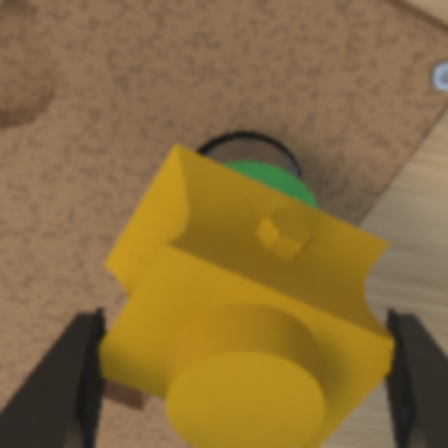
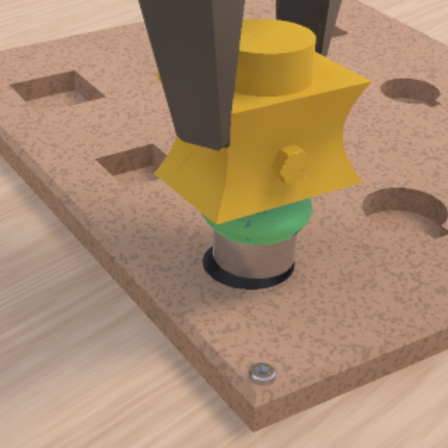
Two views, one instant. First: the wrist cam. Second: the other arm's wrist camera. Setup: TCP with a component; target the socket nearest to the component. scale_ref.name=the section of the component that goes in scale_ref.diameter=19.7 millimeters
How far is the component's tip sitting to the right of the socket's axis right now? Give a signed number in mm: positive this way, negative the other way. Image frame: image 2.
1.2

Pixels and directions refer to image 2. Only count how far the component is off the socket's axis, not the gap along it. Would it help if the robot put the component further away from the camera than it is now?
Yes

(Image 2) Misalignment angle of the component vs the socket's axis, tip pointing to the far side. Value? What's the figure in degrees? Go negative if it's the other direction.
-3

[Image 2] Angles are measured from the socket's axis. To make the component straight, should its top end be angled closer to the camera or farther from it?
It should be angled closer to the camera.
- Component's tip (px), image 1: (245, 182)
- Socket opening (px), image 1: (242, 183)
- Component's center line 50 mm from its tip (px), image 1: (245, 378)
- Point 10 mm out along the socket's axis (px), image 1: (244, 213)
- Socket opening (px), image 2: (248, 262)
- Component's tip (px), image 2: (253, 257)
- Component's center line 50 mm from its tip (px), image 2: (263, 61)
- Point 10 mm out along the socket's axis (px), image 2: (250, 227)
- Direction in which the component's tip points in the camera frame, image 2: [-0.02, 0.90, 0.44]
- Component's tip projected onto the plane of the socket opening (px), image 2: (253, 265)
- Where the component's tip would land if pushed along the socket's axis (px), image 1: (245, 175)

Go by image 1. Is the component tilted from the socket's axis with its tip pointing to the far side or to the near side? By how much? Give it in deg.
Near side, 1°
